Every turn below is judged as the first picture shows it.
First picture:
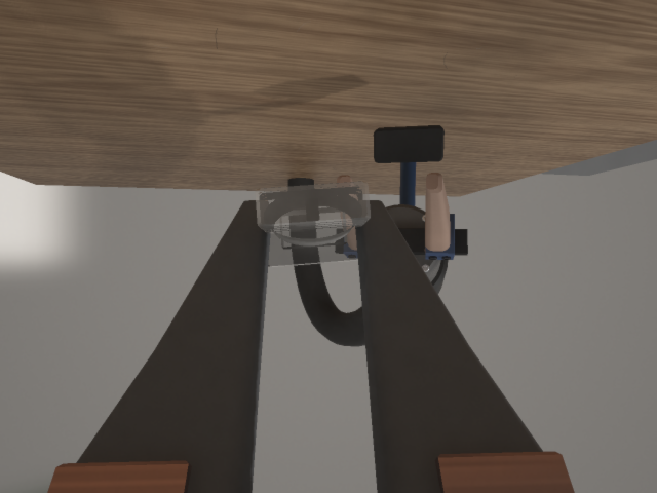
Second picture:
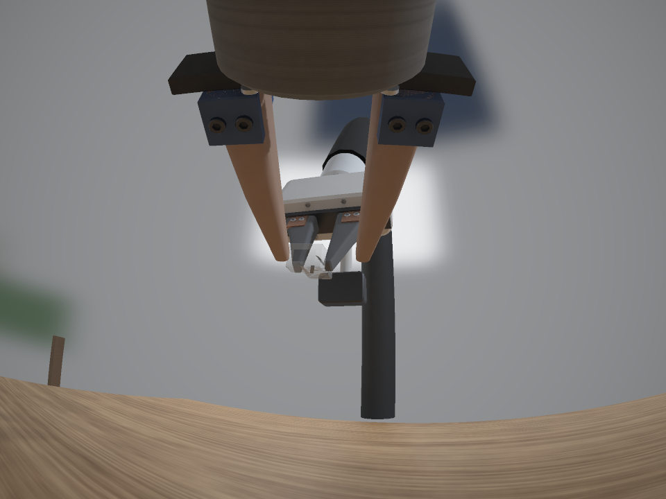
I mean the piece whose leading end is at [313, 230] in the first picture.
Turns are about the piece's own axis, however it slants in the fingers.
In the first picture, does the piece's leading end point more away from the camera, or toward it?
away
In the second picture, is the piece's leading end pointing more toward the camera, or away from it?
toward
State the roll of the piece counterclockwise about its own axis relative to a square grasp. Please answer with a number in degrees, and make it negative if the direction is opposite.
4.1
